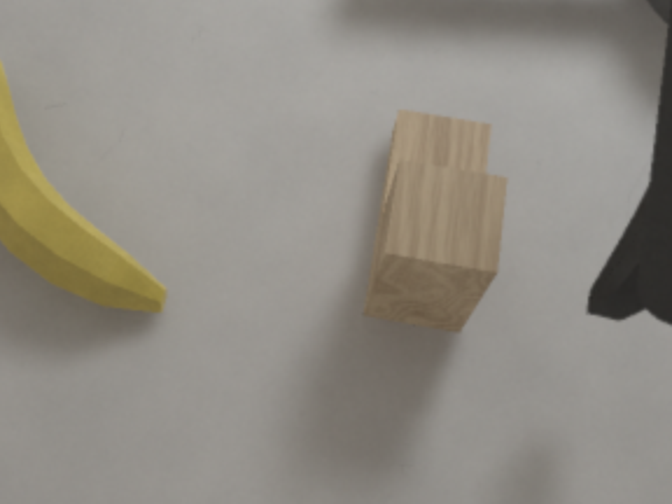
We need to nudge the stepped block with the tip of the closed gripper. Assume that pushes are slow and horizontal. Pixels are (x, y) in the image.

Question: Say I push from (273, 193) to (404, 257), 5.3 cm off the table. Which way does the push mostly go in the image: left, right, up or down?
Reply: right

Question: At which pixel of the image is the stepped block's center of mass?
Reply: (431, 228)

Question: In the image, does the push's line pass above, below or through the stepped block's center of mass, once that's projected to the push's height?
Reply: Below it

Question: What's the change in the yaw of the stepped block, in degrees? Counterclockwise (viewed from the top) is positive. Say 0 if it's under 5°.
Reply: 16
